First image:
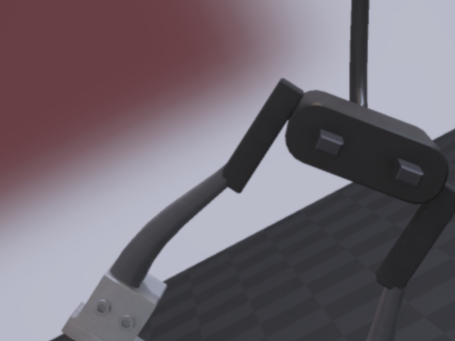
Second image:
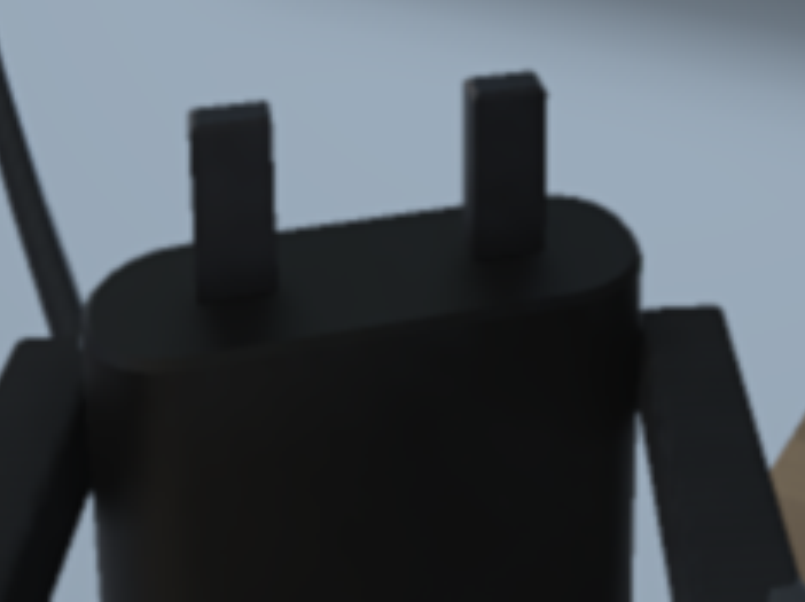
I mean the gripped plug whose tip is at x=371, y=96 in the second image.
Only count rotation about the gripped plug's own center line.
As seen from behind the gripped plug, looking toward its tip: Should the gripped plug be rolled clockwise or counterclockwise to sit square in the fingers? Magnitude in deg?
Counterclockwise, 12 degrees
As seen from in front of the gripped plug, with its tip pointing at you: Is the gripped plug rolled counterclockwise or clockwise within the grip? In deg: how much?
Counterclockwise, 12 degrees
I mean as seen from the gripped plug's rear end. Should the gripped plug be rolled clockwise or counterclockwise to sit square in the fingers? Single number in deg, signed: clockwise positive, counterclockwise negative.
-12
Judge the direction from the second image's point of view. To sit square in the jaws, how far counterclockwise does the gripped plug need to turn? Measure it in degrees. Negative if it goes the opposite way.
-12
